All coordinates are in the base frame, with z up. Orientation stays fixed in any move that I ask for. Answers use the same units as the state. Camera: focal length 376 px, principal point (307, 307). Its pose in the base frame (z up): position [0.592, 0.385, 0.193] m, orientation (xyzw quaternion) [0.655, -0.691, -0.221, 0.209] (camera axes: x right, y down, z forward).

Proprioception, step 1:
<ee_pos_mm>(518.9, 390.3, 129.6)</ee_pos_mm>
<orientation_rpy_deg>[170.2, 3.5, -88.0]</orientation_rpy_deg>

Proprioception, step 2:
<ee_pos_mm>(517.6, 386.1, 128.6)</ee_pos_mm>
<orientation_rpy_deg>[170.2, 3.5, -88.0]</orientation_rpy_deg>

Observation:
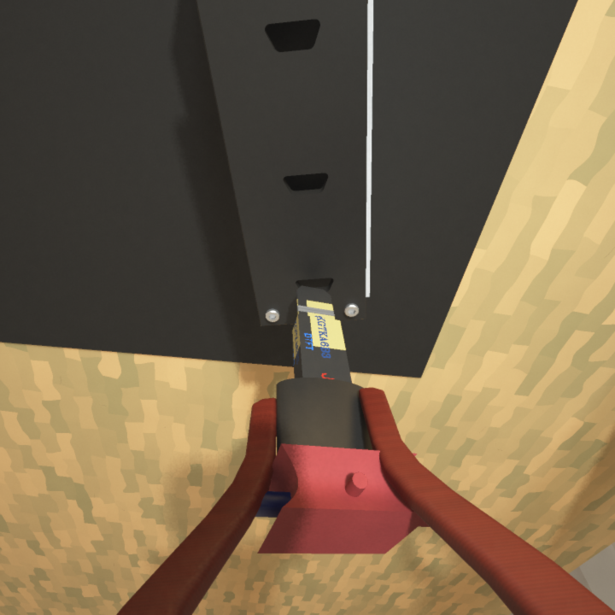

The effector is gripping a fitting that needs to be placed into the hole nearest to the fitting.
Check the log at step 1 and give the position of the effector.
(518.9, 390.3, 129.6)
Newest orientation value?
[170.2, 3.5, -88.0]
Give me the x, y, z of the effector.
(517.6, 386.1, 128.6)
